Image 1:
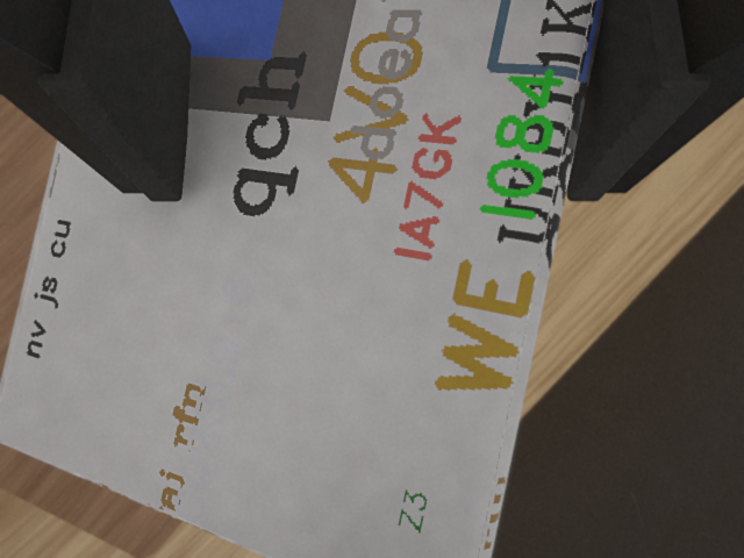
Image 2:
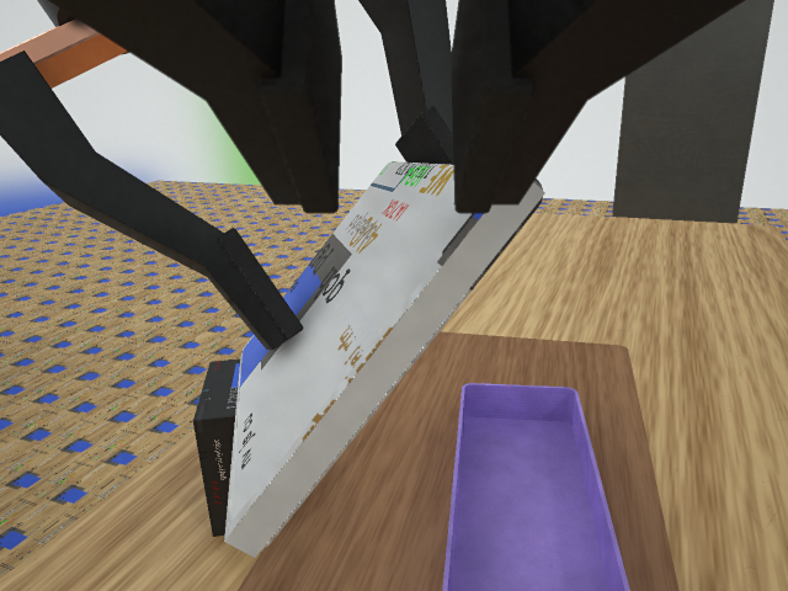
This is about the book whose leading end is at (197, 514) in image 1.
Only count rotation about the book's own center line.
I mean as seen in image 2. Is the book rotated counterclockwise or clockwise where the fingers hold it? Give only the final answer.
Counterclockwise
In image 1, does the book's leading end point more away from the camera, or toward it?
Away
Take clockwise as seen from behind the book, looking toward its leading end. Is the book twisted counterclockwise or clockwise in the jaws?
Clockwise
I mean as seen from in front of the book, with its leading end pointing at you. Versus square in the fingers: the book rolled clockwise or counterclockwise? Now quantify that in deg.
Counterclockwise, 21°
